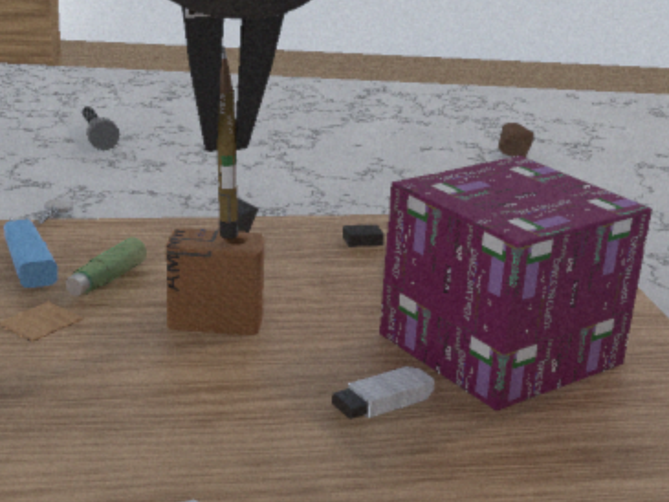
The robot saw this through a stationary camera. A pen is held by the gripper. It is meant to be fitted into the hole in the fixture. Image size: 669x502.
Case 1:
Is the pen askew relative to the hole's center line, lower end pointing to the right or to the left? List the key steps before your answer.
Lower end at (228, 236)
50 mm back along its center line: (226, 143)
If it were straight, that would be at (230, 142)
The difference has a component of 3.9 px to the left
At about 2.04 px/mm, that's 3.9 / 2.04 = 1.9 mm
Its tail end leans asin(1.9 / 50) = 2° that way, so its lower end points to the right
Answer: right
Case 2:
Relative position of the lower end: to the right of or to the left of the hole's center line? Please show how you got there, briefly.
Lower end at (228, 236), hole at (235, 239)
Gap along the axis ≈ 3.9 mm
Pushed straight in, it lands at (228, 243)
Its miss has a component of 7.0 px to the left
Scale that way ≈ 1.95 px/mm
Offset = 7.0 / 1.95 = 3.6 mm
Answer: left
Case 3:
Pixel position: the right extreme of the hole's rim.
(246, 239)
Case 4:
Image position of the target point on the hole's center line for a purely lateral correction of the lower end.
(235, 232)
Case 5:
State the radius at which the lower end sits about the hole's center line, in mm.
6.6 mm
